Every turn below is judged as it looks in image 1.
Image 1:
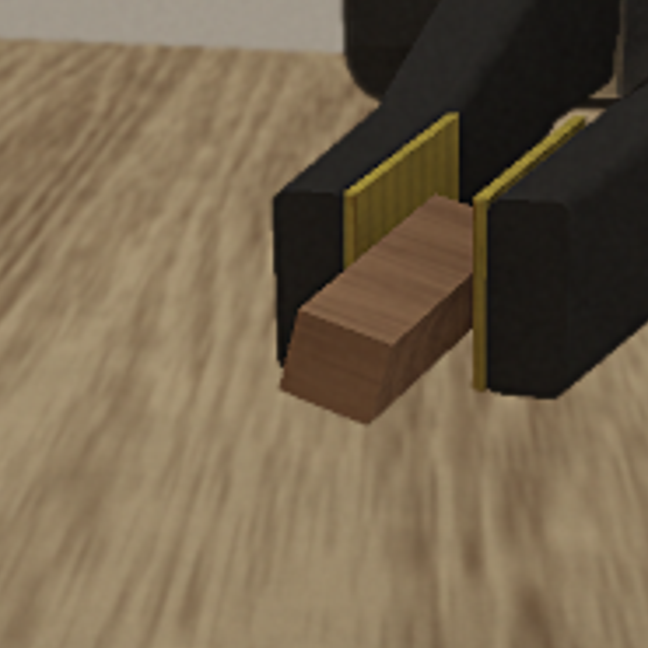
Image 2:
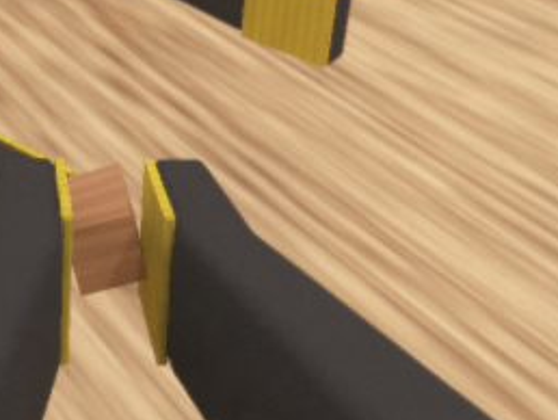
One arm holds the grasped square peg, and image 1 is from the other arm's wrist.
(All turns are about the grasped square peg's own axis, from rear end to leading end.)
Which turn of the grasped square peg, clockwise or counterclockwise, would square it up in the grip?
counterclockwise

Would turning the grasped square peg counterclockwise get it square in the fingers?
yes
